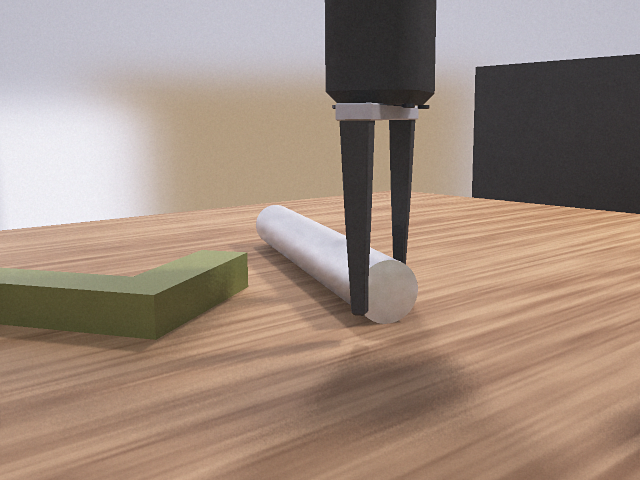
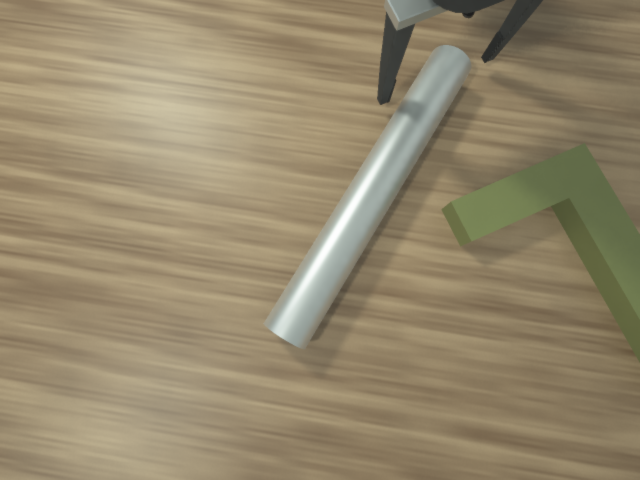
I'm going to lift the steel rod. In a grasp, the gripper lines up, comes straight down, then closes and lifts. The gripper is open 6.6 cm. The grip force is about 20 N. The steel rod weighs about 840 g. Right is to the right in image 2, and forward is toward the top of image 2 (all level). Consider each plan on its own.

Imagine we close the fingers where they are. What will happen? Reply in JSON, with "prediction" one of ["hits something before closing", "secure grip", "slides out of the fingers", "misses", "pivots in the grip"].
{"prediction": "slides out of the fingers"}

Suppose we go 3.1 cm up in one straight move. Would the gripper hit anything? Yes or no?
No

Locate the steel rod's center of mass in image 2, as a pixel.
(372, 190)

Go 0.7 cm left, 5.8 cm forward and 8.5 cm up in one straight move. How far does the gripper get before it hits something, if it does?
All the way
